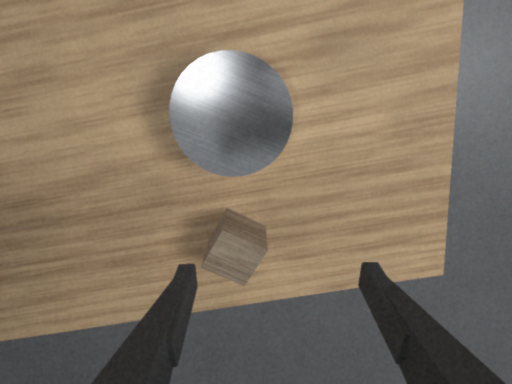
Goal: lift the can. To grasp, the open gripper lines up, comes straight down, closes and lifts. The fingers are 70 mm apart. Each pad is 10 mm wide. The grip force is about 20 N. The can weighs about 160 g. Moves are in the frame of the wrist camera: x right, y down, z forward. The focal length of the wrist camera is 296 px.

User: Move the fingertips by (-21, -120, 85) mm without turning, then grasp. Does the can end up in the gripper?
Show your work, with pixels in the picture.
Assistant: Open fingertips: (191, 74) and (289, 74)
Their height above the table: 14 mm
Way in: a finger hits the can at (185, 85).
Answer: No.

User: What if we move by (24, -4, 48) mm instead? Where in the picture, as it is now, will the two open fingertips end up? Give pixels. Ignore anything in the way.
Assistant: (253, 246) and (371, 245)

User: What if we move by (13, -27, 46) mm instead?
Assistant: (234, 208) and (354, 207)
